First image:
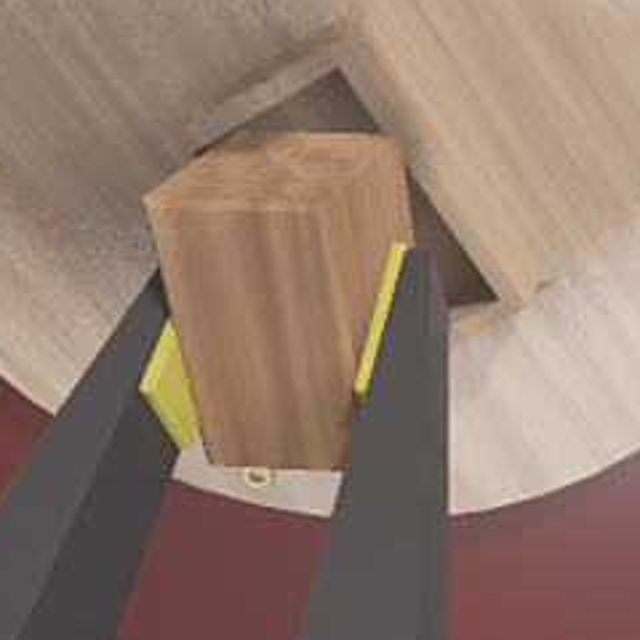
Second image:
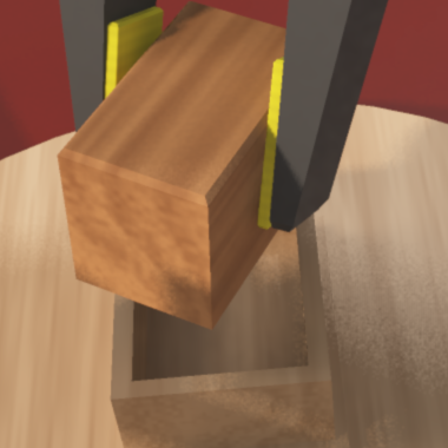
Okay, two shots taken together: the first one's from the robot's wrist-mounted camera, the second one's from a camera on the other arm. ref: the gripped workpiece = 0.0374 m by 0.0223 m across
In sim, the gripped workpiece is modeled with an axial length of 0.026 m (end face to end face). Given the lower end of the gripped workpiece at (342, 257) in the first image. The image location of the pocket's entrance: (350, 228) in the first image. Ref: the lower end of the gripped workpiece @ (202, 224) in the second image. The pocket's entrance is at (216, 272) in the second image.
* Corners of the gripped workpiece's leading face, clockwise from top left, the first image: (248, 135), (396, 138), (428, 369), (294, 363)
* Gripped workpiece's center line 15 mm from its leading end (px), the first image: (298, 305)
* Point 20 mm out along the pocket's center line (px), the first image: (306, 285)
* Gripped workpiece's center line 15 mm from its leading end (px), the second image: (199, 150)
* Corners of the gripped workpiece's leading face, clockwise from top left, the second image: (196, 134), (312, 172), (209, 327), (84, 281)
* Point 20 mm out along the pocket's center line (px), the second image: (201, 177)
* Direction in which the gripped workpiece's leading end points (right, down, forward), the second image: [0.01, 0.64, 0.77]
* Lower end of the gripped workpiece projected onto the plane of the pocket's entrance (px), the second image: (209, 267)
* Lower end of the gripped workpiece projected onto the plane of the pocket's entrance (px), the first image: (361, 232)
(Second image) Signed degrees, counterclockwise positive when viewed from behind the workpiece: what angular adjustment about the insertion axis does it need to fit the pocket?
+28
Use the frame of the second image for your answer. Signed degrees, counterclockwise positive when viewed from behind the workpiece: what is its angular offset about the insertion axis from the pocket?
-28
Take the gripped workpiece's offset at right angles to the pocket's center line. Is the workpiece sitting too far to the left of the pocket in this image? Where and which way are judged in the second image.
Yes
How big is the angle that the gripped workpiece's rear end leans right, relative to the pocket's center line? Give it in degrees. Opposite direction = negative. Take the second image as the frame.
5
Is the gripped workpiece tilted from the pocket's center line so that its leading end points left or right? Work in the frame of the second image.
Left
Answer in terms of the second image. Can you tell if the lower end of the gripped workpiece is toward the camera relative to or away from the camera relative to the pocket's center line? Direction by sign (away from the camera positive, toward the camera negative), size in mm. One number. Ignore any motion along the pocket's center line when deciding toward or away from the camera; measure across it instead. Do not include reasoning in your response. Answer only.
1.3
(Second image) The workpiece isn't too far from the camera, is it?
Yes, it is.
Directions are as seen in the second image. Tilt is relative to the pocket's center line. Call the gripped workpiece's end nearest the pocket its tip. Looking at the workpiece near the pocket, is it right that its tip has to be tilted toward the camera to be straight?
Yes
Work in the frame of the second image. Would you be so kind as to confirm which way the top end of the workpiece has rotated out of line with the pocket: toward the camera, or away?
Toward
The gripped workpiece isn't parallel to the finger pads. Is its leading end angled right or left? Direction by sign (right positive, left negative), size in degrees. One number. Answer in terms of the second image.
-5
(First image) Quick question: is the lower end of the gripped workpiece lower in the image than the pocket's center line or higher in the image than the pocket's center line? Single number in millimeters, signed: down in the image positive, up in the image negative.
0.6
